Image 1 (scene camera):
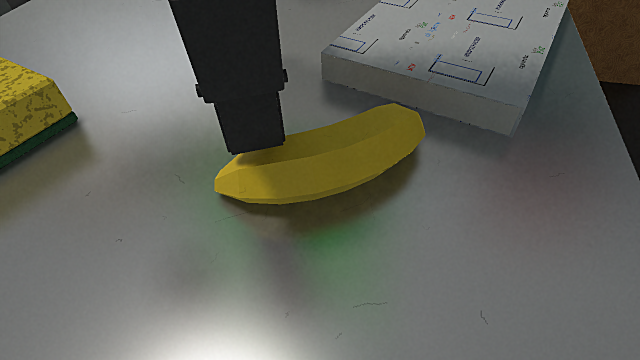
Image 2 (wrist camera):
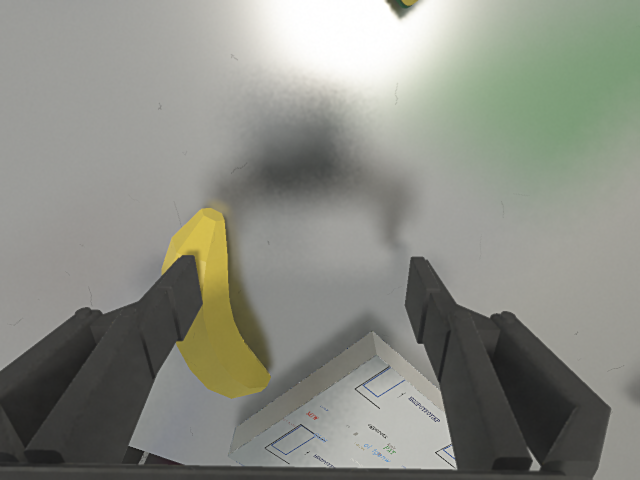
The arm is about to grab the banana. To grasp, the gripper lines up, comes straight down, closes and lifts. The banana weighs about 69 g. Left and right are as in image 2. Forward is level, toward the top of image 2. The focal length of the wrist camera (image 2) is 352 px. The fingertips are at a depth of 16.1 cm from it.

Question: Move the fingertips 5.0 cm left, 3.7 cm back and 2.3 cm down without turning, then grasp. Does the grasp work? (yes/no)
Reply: yes
